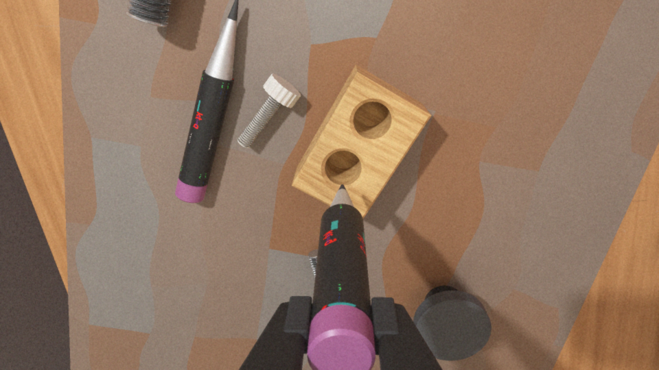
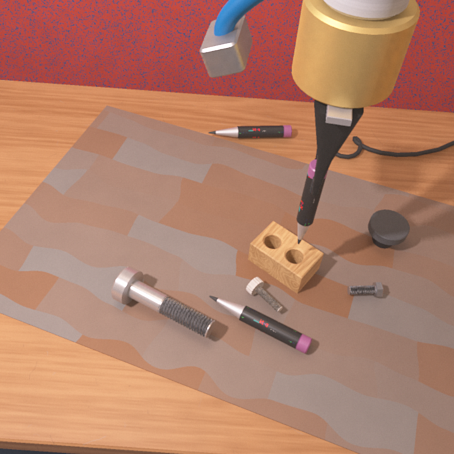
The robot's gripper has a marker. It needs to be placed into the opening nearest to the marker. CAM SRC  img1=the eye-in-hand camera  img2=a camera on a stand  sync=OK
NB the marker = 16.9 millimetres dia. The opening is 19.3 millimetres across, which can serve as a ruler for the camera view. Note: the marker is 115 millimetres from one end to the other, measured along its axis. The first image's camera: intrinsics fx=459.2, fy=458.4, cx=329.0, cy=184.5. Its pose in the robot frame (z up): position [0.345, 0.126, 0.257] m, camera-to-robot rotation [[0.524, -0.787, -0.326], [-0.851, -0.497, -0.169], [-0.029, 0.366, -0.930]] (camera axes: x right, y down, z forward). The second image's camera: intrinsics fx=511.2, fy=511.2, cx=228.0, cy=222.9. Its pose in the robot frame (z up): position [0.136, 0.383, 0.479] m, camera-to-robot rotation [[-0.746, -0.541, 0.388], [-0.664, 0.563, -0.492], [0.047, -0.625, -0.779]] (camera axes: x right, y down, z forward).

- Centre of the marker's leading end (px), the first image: (342, 185)
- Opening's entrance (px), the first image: (343, 169)
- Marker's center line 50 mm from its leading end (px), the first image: (342, 235)
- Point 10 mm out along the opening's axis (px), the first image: (343, 176)
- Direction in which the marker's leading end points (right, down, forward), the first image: [0.03, -0.37, 0.93]
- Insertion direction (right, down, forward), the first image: [0.03, -0.37, 0.93]
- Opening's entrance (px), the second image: (294, 255)
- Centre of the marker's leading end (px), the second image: (298, 243)
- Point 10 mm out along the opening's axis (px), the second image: (296, 249)
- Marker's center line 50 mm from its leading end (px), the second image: (306, 213)
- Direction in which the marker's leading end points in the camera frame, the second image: [-0.05, 0.62, 0.78]
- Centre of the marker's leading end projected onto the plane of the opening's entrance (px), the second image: (295, 255)
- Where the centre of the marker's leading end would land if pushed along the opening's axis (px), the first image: (342, 170)

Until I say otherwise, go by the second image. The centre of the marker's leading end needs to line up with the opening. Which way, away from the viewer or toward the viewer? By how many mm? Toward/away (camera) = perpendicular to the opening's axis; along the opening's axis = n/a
Away, 0.3 mm

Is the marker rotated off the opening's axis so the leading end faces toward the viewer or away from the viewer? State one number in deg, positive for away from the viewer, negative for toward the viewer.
0
